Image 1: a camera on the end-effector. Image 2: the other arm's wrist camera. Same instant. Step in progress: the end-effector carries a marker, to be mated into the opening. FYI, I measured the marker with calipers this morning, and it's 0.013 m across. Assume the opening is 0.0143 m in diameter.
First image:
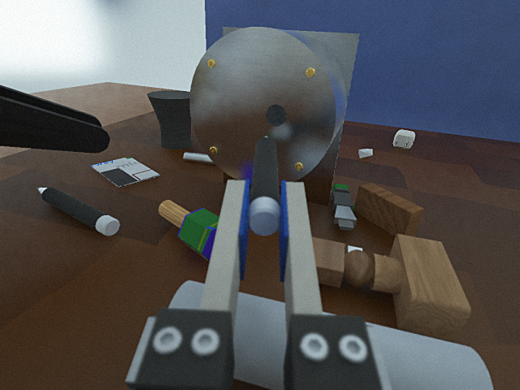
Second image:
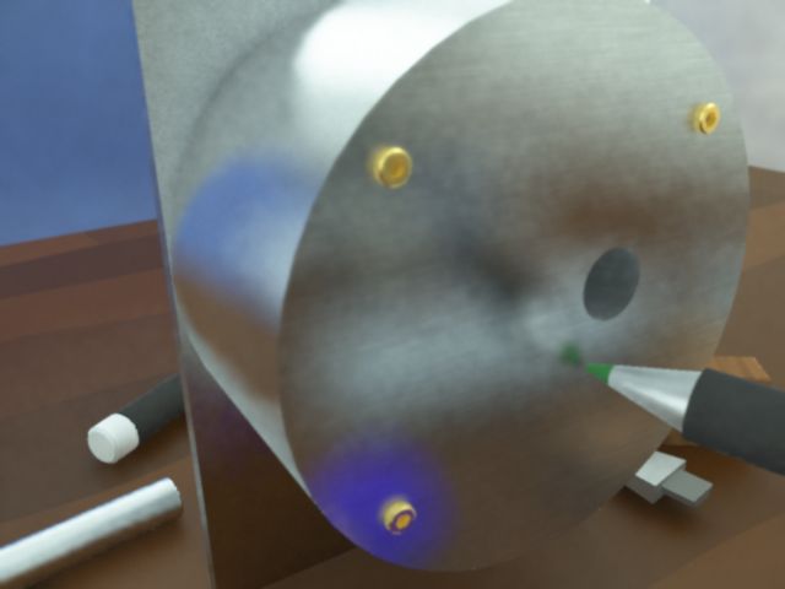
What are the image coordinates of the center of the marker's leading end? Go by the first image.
[266, 136]
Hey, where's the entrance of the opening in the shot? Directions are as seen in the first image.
[276, 115]
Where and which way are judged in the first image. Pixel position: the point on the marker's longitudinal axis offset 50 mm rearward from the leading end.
[265, 167]
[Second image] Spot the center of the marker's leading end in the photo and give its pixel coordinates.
[587, 367]
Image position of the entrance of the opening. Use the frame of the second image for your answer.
[612, 284]
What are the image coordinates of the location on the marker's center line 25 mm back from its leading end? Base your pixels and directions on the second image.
[726, 414]
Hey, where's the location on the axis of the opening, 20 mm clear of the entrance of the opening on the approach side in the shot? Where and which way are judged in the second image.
[705, 322]
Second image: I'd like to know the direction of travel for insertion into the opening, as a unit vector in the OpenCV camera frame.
[-0.52, -0.32, 0.79]
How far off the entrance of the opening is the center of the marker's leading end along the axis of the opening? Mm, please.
1.0 mm
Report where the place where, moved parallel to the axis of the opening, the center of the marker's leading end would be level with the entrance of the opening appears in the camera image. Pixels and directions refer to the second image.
[583, 364]
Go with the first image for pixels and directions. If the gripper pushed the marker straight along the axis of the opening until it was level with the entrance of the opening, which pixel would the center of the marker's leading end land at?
[266, 136]
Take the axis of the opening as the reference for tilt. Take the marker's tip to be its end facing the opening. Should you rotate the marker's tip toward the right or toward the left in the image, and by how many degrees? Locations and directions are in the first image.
Toward the right, 19°
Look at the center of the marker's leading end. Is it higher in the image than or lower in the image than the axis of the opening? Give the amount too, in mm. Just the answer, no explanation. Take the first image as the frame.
Lower, 14.6 mm
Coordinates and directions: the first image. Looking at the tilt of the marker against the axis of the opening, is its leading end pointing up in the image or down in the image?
Up
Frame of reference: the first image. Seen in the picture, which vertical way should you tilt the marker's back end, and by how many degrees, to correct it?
Up, 3°
